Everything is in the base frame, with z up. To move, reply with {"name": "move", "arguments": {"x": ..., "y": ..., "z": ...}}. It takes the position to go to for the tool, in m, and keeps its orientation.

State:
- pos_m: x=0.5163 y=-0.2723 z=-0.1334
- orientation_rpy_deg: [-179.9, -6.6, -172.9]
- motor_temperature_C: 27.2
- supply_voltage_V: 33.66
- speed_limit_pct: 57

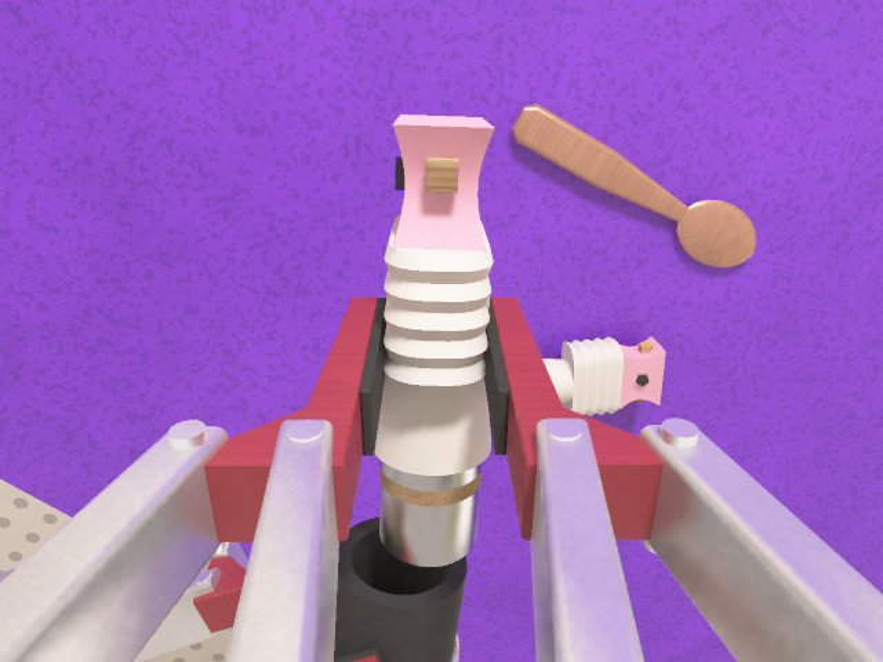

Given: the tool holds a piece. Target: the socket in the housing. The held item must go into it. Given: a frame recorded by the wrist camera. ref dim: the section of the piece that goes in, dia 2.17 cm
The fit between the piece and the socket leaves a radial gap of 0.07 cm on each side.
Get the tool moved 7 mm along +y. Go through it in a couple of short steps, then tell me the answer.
Now at x=0.5163 y=-0.2723 z=-0.1334
Move by x=0.0000 y=0.0070 z=0.0000
x: 0.5163 + 0.0000 = 0.5163
y: -0.2723 + 0.0070 = -0.2653
z: -0.1334 + 0.0000 = -0.1334
So: {"name": "move", "arguments": {"x": 0.5163, "y": -0.2653, "z": -0.1334}}
